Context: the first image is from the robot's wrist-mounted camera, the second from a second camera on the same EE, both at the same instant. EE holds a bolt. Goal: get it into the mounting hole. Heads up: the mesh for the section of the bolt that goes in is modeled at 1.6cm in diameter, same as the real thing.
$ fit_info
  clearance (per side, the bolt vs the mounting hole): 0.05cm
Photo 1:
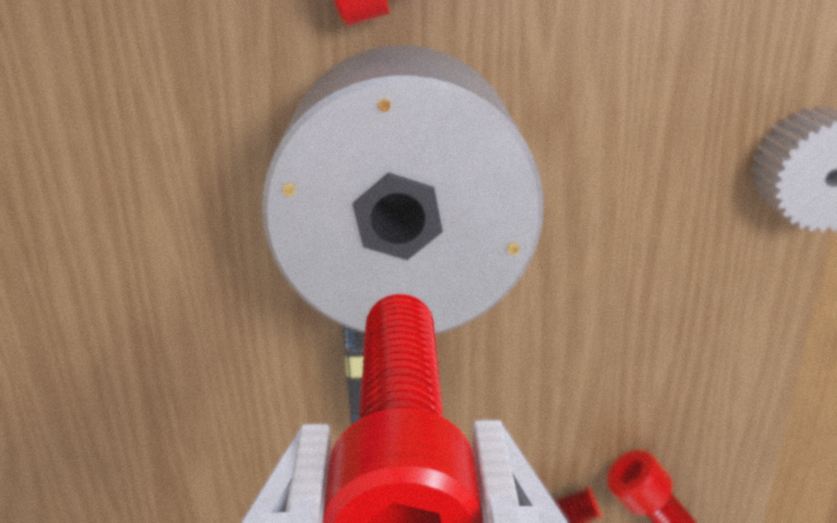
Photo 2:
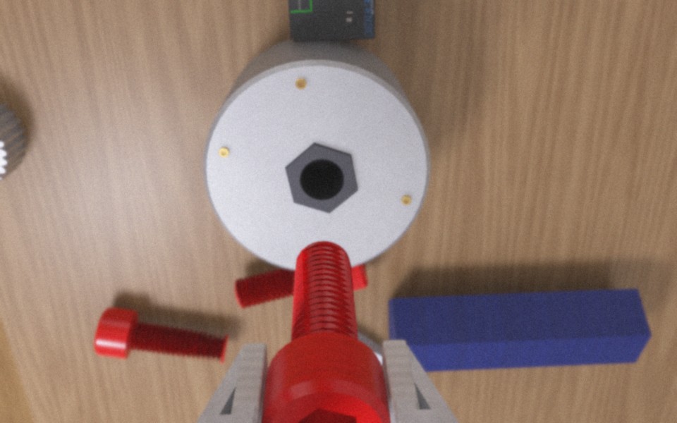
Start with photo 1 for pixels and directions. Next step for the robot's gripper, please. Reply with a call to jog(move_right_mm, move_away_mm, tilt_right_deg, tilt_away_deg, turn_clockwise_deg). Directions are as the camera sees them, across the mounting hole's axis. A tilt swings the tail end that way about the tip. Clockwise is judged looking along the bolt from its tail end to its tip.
jog(0.0, 0.0, 0, 0, 0)
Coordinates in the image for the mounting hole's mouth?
(398, 218)
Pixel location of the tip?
(399, 322)
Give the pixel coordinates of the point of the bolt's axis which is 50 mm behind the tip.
(402, 472)
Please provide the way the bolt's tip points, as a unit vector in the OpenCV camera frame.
[-0.03, -0.43, 0.90]
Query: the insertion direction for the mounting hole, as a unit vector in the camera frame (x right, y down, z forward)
[-0.03, -0.43, 0.90]
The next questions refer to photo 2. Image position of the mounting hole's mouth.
(322, 179)
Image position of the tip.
(323, 263)
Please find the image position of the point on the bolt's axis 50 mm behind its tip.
(325, 384)
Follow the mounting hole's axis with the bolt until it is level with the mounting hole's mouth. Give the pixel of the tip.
(322, 180)
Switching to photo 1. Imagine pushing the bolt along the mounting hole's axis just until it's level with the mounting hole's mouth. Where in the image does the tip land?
(398, 218)
